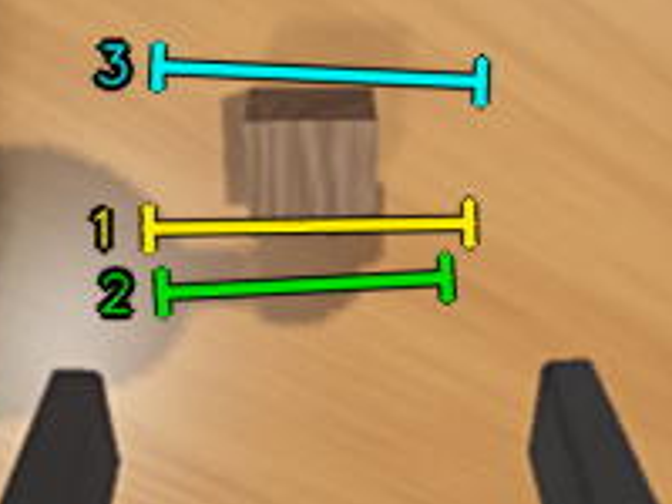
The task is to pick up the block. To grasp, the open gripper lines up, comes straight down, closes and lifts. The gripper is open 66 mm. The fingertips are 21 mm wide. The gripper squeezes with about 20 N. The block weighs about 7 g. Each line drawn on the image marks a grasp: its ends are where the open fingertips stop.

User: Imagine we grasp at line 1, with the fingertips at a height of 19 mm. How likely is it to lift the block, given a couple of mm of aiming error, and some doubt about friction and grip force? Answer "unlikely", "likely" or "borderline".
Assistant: unlikely
